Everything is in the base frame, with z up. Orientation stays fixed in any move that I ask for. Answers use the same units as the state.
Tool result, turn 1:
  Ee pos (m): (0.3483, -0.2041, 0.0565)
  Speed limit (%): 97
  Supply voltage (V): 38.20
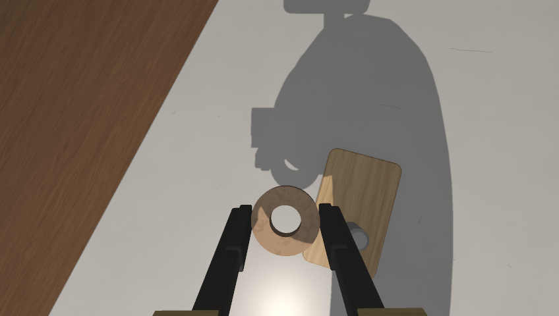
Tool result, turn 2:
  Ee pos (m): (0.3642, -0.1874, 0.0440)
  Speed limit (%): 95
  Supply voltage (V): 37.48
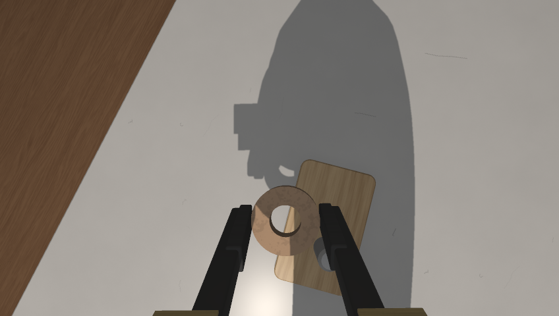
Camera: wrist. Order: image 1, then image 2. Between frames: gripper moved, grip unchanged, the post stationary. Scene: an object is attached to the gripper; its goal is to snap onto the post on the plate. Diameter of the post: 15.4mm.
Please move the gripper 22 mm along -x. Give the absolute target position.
(0.3422, -0.1874, 0.0440)
